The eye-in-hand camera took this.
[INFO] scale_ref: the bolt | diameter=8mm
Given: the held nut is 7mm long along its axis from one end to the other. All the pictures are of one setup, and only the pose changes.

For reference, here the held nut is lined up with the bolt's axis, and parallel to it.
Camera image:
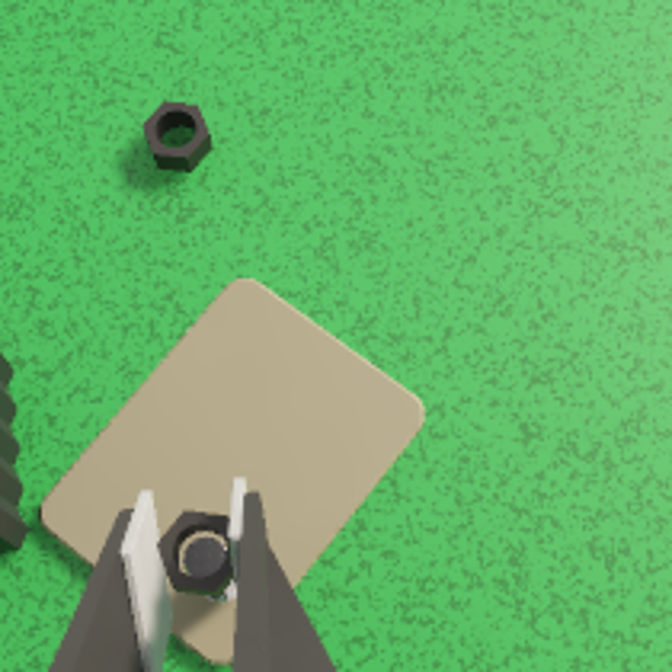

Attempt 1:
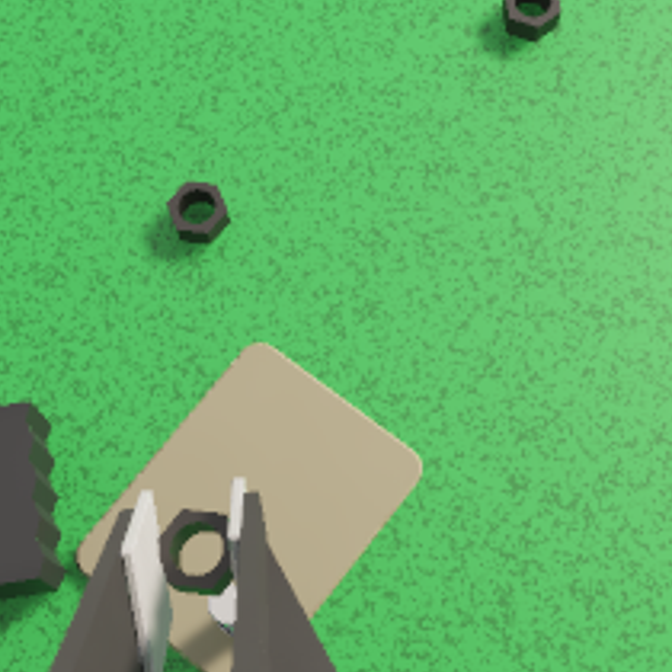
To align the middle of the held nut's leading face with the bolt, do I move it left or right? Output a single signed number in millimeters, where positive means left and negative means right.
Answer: -1
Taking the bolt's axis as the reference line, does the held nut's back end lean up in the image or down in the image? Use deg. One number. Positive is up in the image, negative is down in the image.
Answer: 3

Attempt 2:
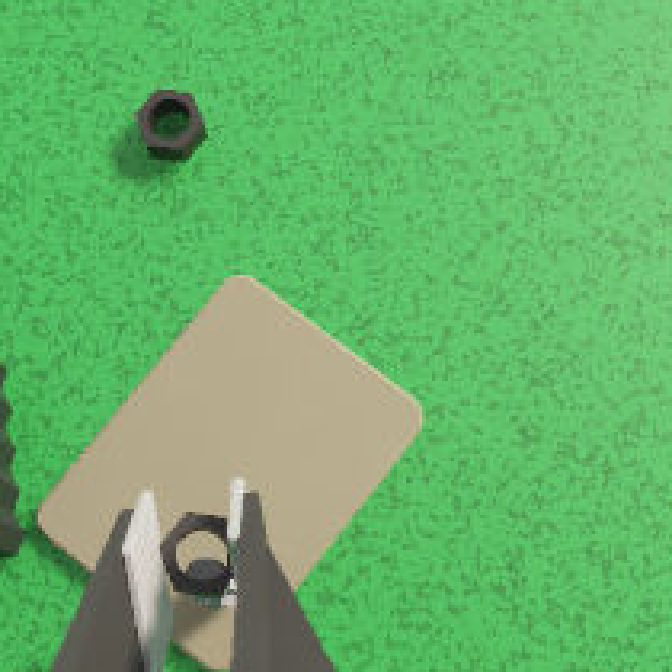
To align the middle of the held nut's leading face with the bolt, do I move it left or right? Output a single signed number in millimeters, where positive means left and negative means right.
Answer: 0
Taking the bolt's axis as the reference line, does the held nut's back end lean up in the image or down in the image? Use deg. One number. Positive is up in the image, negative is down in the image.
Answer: 1

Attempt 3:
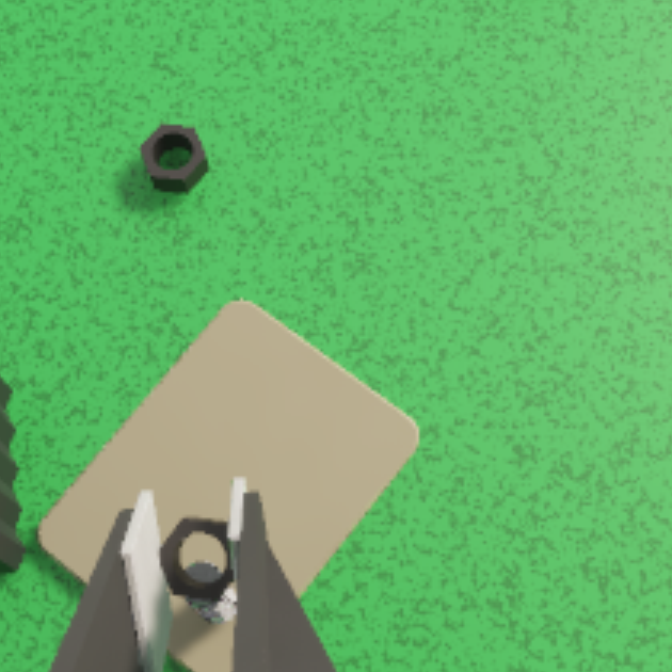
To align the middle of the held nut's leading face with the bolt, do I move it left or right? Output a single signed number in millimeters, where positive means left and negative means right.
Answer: 1
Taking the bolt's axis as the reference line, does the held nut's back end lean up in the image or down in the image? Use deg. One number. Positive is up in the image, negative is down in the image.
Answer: -15

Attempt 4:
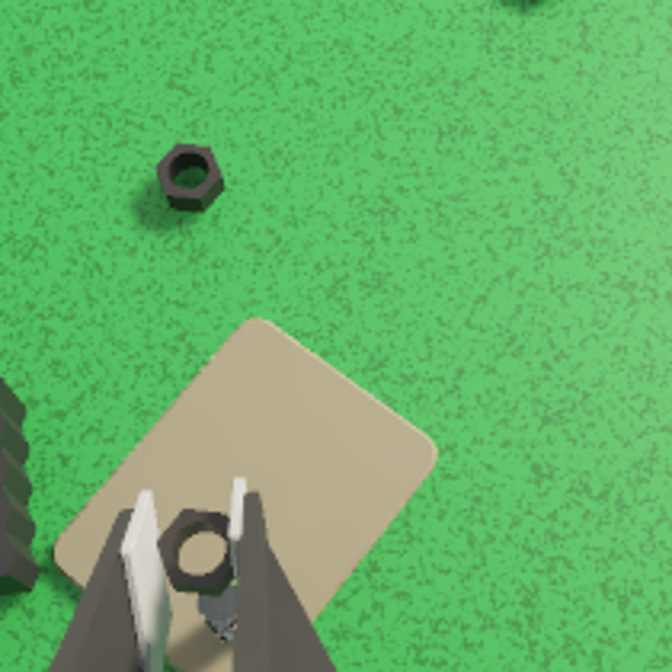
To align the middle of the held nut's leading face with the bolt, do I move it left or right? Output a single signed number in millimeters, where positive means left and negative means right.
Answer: -2
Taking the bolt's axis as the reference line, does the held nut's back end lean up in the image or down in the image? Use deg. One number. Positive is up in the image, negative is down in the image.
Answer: 2

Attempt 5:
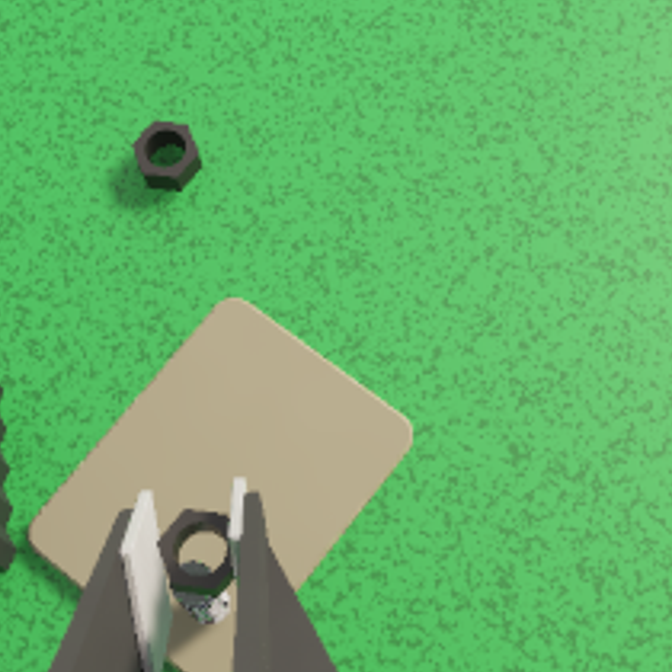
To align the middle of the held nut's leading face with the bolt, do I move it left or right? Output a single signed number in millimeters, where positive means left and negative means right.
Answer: 2
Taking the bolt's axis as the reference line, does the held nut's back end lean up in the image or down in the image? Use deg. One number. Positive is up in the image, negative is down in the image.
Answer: 3

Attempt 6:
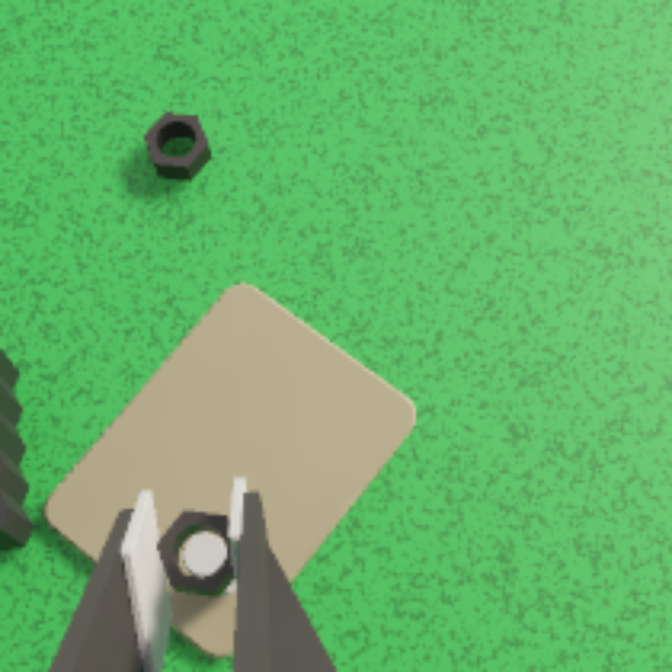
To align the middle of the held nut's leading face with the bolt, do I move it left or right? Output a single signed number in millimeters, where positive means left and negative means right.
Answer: 1
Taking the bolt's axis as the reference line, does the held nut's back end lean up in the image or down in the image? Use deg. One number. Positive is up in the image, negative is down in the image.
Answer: 0

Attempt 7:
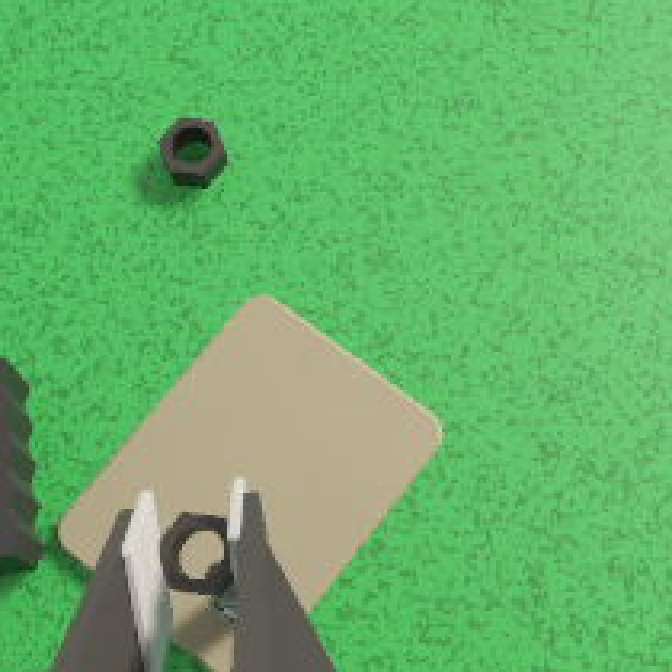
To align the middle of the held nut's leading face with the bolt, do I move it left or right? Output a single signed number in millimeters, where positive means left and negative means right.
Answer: -3
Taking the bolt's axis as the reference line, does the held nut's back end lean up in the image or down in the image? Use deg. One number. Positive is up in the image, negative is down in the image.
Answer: -3
